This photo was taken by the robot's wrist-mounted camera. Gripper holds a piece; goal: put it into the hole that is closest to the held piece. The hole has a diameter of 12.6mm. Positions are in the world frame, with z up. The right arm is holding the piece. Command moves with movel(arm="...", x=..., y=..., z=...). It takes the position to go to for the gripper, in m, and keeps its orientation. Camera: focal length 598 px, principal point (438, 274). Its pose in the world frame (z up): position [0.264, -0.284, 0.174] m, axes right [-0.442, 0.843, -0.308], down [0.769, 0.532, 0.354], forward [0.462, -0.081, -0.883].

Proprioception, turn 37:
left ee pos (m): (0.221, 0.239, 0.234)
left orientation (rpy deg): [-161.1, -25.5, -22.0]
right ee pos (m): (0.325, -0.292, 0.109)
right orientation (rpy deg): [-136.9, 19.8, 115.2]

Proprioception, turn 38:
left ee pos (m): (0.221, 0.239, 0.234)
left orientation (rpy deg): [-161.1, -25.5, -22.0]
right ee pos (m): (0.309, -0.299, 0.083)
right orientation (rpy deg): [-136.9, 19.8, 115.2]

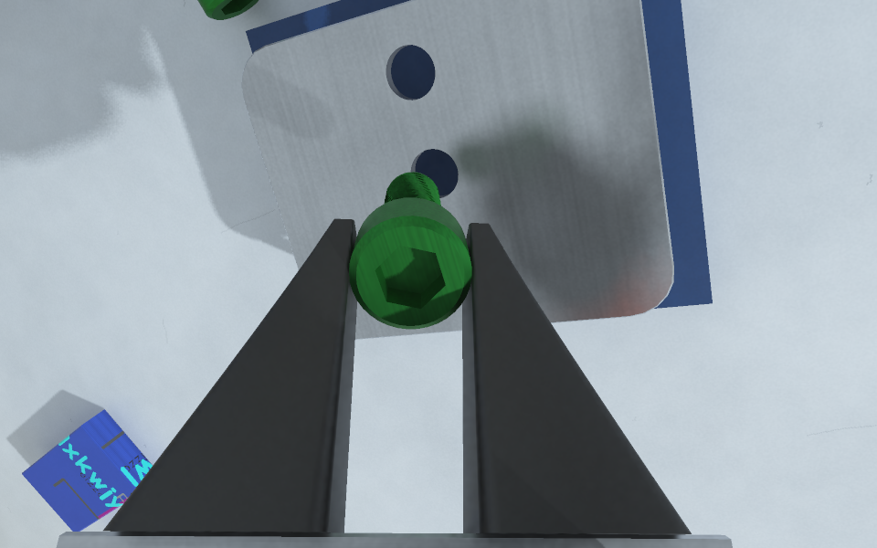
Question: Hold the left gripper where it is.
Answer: movel(arm="left", x=0.221, y=0.239, z=0.234)
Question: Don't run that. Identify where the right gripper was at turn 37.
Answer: (0.325, -0.292, 0.109)
